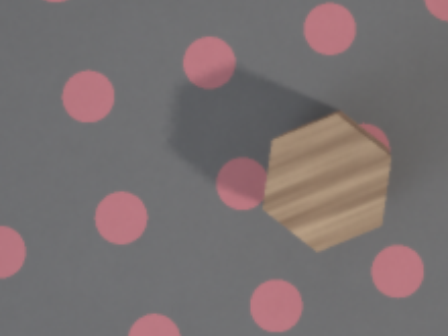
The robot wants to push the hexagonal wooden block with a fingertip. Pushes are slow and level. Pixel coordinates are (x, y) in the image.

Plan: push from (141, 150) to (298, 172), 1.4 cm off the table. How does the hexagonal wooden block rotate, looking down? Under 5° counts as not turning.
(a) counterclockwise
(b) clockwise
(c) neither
c
